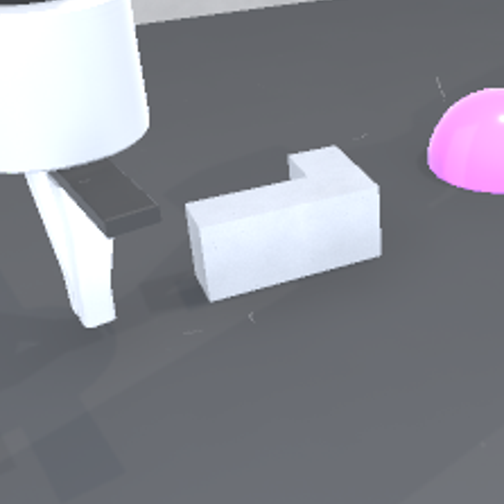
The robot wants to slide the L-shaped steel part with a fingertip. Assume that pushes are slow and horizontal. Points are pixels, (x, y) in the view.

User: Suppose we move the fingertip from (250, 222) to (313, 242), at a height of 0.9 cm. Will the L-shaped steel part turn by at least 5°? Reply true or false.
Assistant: true
